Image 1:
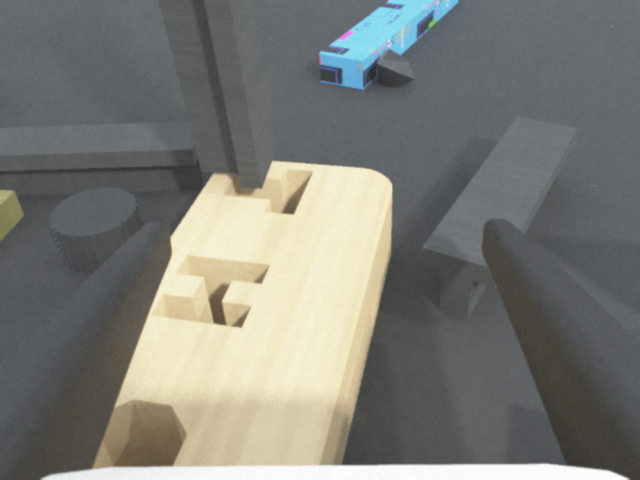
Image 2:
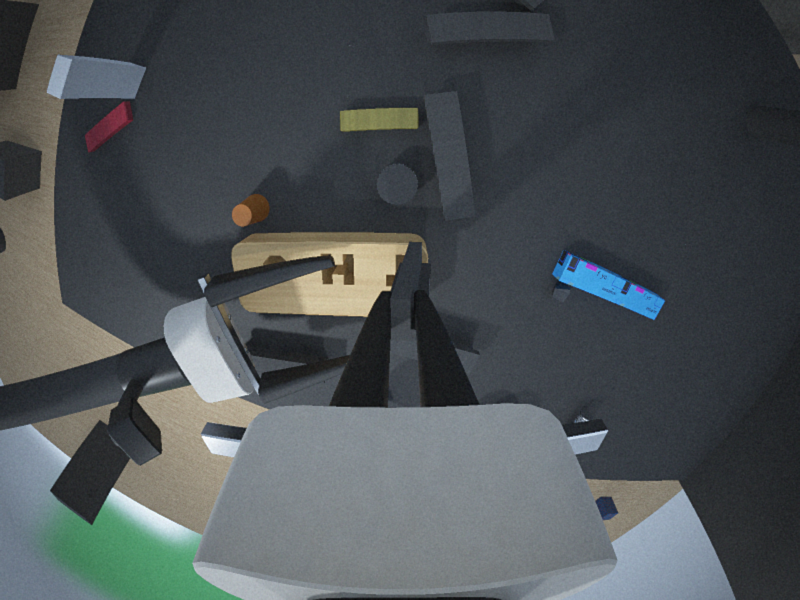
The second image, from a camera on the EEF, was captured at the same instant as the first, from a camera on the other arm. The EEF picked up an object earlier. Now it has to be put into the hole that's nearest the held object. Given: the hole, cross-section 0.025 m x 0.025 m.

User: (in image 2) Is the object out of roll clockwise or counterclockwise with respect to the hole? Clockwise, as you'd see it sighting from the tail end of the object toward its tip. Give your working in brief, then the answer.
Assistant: Across its tip, its midline runs from (399, 256) to (431, 257)
Matched to the hole, that would run from (399, 255) to (431, 258)
So it's rolled about 2° counterclockwise
Final answer: Counterclockwise
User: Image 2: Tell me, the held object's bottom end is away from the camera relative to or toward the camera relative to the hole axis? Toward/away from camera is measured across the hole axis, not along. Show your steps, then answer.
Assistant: Image 2: tip at (415, 256), hole at (403, 271)
Image 1: tip at (237, 165), hole at (266, 188)
Let g be the gap along the axis, d the offset away from image 2's camera, and s the offset to the right in image 2
s ≈ 9.3 mm
In image 2 it looks -9.9 mm out along the axis: 0.37 g + 0.93 d - 0.05 s = -9.9
In image 1 it looks 8.6 mm out along the axis: 0.84 g - 0.14 d + 0.52 s = 8.6
Solving: g = 2.6 mm, d = -11.2 mm
Final answer: Toward
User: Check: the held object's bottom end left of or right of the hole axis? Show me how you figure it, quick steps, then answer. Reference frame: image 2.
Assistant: Tip at (415, 256), hole at (403, 271)
Gap along the axis ≈ 2.6 mm
Pushed straight in, it lands at (415, 255)
Its miss has a component of 13.0 px right
Scale that way ≈ 1.39 px/mm
Offset = 13.0 / 1.39 = 9.4 mm
Final answer: Right
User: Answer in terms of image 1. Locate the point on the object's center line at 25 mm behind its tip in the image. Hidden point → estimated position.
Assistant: (224, 99)
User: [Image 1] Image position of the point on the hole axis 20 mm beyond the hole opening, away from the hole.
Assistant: (259, 132)
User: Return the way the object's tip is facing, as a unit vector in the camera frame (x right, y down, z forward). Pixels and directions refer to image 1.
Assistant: [0.07, 0.71, 0.70]
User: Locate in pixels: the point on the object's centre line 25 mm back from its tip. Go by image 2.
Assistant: (412, 269)
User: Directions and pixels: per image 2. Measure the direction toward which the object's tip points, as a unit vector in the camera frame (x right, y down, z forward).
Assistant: [0.12, -0.45, 0.89]
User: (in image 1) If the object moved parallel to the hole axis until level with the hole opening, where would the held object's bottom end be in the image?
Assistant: (238, 171)
